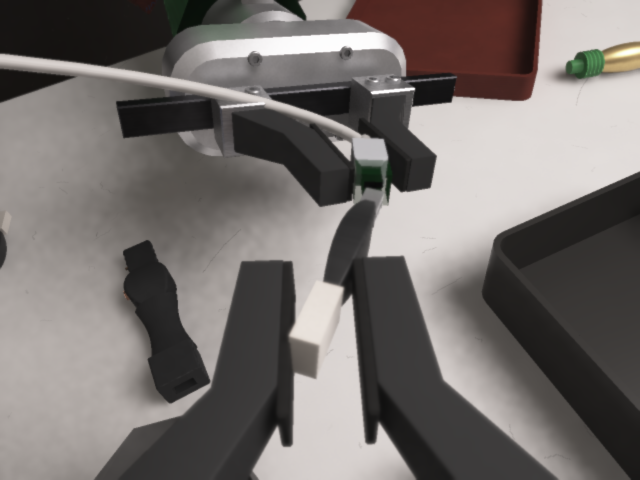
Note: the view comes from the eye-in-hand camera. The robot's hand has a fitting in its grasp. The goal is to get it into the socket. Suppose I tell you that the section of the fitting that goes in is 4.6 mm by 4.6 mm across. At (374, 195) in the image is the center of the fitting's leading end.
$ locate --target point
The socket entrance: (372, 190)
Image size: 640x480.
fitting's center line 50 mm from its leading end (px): (310, 340)
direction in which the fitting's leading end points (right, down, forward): [0.31, -0.56, 0.77]
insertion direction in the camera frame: [0.00, -0.58, 0.81]
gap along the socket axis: 4.9 mm
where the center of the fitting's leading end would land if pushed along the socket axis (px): (373, 186)

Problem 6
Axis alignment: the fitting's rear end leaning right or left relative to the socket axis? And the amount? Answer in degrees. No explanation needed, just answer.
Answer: left, 17 degrees

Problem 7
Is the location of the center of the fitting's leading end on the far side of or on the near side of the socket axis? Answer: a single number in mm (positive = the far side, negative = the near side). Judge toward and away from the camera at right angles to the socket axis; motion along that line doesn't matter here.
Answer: -1.2

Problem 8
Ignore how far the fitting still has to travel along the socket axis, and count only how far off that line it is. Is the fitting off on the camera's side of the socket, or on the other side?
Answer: the camera's side

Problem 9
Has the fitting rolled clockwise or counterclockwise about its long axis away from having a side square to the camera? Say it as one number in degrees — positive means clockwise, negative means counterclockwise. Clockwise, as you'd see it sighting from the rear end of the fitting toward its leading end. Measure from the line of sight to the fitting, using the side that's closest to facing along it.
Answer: -13

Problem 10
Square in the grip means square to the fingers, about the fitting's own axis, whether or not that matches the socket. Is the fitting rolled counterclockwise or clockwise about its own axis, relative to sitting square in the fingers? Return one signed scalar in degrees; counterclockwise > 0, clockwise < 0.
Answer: -6
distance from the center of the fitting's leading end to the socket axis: 1.2 mm
